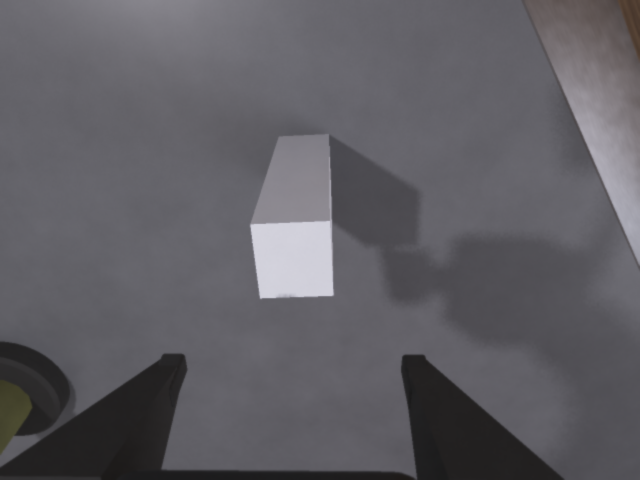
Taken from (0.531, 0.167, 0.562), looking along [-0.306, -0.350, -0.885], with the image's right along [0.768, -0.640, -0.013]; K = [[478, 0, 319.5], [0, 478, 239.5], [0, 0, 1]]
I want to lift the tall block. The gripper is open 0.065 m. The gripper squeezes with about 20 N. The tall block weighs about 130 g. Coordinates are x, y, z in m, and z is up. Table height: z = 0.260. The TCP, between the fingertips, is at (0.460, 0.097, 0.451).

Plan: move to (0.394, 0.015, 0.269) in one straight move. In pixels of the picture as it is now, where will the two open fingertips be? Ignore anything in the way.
(270, 301) and (358, 301)

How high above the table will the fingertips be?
0.009 m

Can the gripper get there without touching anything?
No.

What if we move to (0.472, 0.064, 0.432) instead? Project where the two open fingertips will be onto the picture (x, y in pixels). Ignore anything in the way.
(291, 364) and (475, 365)

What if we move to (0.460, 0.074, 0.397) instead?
(260, 304) and (414, 305)
